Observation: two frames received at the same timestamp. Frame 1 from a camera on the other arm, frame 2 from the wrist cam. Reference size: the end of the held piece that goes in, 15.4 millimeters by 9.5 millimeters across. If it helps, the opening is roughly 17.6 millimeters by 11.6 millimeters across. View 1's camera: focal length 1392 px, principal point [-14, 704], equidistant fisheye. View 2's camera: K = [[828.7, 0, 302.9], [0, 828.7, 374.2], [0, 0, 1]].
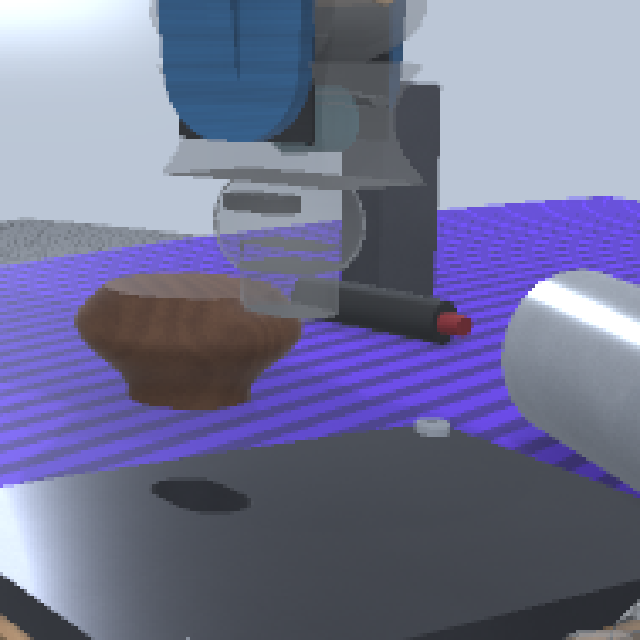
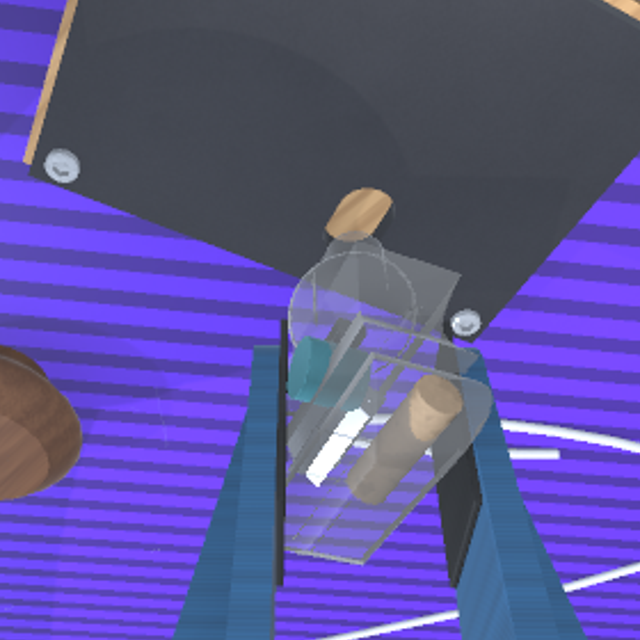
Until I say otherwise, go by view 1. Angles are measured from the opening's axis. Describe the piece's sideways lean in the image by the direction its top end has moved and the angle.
Left, 2°
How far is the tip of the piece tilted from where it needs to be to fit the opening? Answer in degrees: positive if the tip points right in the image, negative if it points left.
+2°
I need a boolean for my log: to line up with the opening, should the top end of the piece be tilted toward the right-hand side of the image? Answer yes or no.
yes
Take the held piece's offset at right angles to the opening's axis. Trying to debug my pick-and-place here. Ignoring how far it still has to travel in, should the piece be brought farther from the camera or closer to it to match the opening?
Farther
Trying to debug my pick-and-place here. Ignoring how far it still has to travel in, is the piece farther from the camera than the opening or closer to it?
Closer
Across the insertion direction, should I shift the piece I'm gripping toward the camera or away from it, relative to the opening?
I should shift it away from the camera.
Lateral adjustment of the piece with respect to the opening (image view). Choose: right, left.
Left
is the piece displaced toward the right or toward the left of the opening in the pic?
toward the right
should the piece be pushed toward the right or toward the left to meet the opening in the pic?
toward the left
